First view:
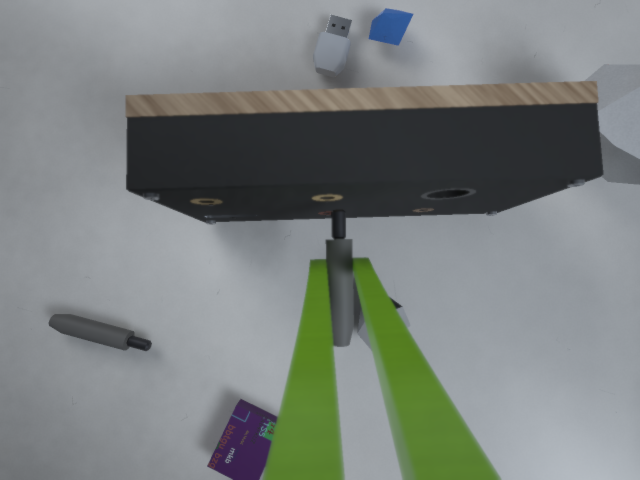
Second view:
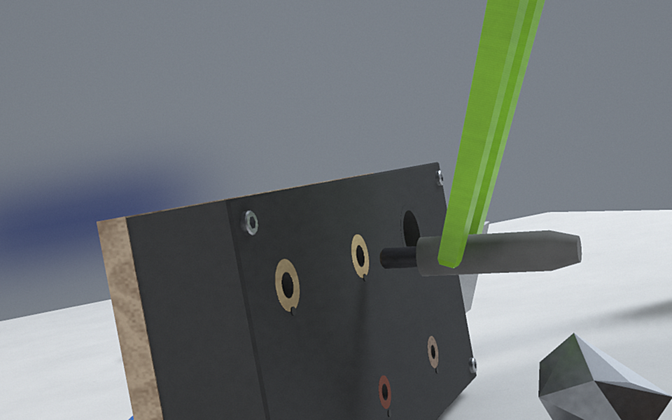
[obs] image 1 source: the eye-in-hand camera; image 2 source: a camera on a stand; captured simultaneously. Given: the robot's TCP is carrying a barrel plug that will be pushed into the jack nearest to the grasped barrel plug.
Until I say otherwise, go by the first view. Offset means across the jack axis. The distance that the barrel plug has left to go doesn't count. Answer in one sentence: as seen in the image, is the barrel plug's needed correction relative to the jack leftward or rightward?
Its needed correction is leftward.
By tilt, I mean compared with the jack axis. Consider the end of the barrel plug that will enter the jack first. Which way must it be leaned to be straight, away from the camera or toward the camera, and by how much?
Away from the camera, 5.1°
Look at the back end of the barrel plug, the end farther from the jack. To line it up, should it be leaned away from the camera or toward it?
Toward it
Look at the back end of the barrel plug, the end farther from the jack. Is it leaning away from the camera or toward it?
Away
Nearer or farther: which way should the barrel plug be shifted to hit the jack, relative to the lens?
Nearer
